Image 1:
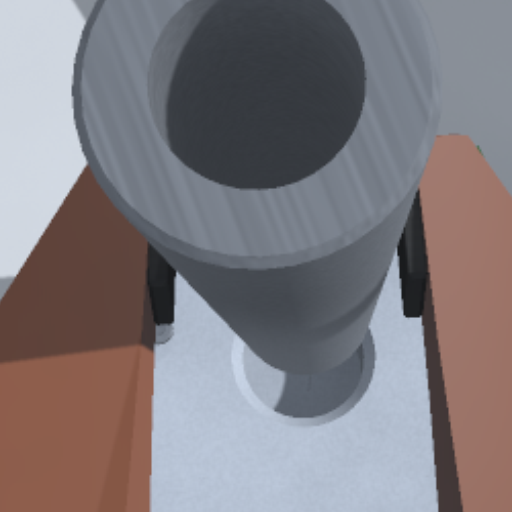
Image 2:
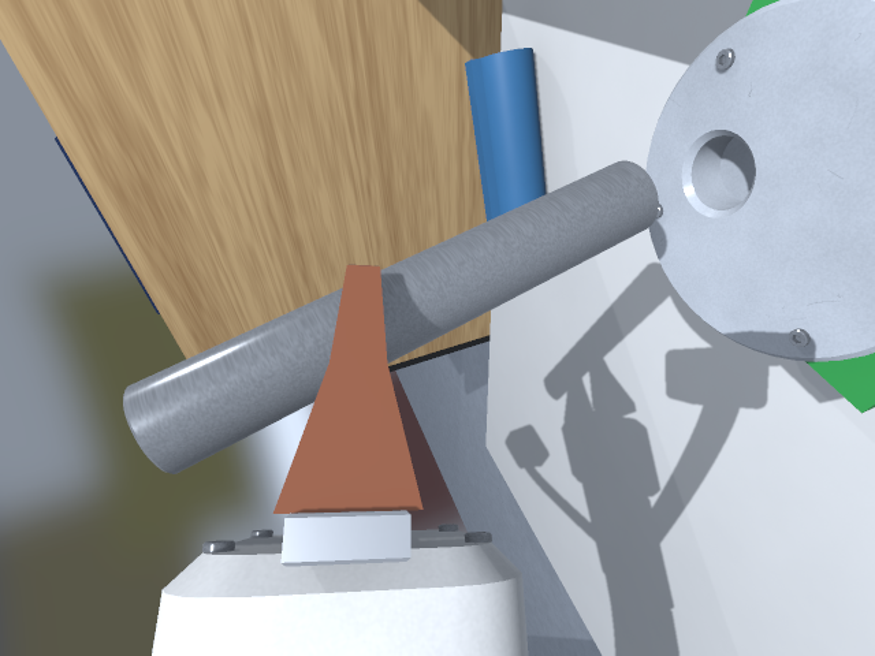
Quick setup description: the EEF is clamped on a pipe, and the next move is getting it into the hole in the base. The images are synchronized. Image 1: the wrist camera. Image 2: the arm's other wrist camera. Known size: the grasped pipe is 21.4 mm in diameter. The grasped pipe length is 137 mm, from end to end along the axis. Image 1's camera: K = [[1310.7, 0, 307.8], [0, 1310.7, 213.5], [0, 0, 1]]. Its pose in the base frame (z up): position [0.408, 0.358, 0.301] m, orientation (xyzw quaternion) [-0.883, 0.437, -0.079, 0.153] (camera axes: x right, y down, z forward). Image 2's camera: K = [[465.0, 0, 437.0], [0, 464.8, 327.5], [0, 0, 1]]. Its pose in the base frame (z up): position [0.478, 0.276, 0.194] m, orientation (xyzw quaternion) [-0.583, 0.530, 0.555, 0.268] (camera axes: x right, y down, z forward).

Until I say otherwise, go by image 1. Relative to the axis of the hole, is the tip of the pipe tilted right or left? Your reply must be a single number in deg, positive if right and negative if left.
1

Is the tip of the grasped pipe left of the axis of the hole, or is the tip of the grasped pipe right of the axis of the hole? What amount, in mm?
0.0 mm

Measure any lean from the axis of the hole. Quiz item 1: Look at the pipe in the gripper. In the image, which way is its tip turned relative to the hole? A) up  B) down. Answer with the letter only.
A

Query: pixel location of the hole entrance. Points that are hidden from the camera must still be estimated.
(303, 355)

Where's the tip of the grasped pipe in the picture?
(304, 307)

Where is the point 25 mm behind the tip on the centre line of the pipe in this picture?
(300, 291)

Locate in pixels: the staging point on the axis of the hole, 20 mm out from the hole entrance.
(303, 327)

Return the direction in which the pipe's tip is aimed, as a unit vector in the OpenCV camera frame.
[0.02, 0.16, 0.99]

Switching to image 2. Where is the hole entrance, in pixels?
(715, 175)

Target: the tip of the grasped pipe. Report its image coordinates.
(628, 197)

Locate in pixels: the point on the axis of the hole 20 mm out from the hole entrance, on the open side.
(663, 188)

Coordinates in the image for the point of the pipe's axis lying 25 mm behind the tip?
(561, 230)

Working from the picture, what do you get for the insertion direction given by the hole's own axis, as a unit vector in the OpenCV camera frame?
[0.93, -0.28, 0.24]

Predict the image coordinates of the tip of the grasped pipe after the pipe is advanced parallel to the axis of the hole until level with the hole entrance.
(715, 175)

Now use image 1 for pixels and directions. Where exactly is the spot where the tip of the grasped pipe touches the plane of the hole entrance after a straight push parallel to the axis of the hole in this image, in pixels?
(303, 355)
